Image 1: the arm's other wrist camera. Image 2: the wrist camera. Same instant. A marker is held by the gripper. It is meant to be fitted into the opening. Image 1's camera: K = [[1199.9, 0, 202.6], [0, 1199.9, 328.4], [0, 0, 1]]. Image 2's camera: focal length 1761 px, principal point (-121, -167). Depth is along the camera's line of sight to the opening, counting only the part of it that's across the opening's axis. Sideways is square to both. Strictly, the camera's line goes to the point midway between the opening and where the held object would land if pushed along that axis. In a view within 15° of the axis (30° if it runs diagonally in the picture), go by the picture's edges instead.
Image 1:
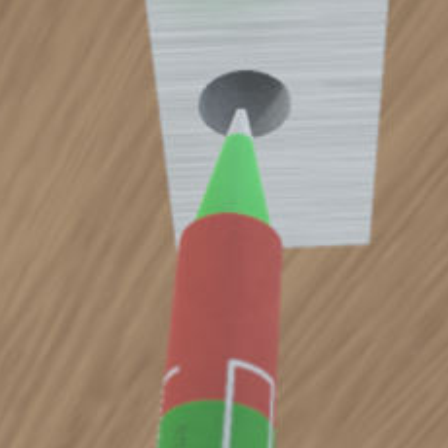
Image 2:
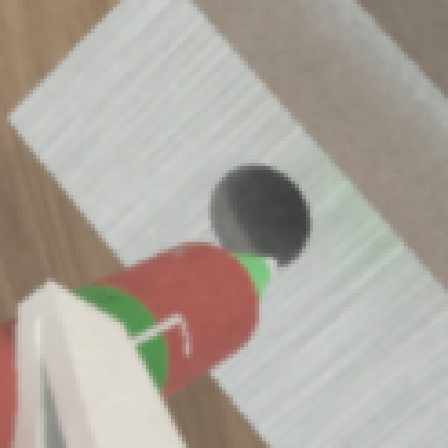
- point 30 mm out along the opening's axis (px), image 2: (151, 269)
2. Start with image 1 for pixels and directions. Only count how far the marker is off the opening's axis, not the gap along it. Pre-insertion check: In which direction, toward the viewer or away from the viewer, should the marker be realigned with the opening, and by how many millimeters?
Away from the viewer, 5.5 mm
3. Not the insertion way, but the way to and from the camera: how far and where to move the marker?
5.5 mm farther from the camera
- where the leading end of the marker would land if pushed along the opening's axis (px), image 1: (240, 75)
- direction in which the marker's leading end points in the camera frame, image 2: [0.51, 0.04, 0.86]
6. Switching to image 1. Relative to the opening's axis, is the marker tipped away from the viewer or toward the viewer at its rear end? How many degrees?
0.4 degrees toward
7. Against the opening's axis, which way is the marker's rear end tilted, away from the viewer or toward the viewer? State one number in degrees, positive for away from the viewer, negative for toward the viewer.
-0.4
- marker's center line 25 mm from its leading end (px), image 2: (193, 305)
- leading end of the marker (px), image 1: (241, 112)
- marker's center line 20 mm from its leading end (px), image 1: (232, 230)
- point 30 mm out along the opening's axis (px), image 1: (249, 279)
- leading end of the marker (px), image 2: (271, 263)
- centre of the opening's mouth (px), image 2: (259, 217)
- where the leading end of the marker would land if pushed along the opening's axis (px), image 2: (292, 251)
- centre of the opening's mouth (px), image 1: (244, 105)
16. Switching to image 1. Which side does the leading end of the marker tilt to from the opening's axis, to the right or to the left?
right
